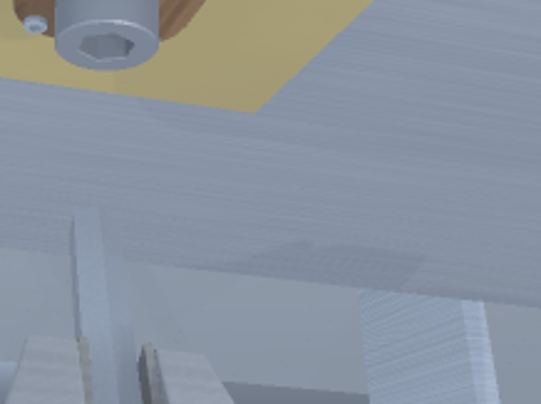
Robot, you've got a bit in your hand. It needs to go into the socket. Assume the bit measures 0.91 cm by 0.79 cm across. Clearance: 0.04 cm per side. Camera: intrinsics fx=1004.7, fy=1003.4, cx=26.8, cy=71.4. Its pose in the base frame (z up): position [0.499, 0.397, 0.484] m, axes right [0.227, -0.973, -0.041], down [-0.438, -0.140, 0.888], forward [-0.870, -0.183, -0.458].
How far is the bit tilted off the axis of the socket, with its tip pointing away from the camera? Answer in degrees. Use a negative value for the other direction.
33
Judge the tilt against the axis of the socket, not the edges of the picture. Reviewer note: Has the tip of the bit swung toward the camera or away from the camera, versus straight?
The tip has swung 33° away from the camera.
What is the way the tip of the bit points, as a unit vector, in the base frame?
[-0.55, -0.09, -0.83]
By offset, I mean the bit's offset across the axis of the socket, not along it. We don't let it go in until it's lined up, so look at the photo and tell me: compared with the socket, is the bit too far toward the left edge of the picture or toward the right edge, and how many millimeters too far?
Toward the left edge, 2.0 mm
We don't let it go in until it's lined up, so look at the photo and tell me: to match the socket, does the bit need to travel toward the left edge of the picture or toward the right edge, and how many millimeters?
Toward the right edge, 2.0 mm
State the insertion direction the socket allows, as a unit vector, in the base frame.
[0.00, 0.00, -1.00]
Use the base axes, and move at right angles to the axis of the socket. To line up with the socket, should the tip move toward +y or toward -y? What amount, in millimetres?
2.7 mm +y
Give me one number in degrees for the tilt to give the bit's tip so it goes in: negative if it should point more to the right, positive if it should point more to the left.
-4°
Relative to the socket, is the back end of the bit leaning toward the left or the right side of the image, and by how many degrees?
Toward the right side, 4 degrees
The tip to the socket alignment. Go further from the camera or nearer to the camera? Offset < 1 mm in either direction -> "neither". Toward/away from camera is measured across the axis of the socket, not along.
nearer
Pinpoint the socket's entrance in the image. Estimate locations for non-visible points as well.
[106, 47]
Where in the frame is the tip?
[93, 223]
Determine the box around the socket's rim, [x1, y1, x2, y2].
[79, 34, 133, 60]
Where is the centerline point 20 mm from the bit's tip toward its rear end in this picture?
[100, 302]
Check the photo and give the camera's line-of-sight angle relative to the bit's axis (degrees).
38
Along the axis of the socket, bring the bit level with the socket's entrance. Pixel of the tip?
[94, 89]
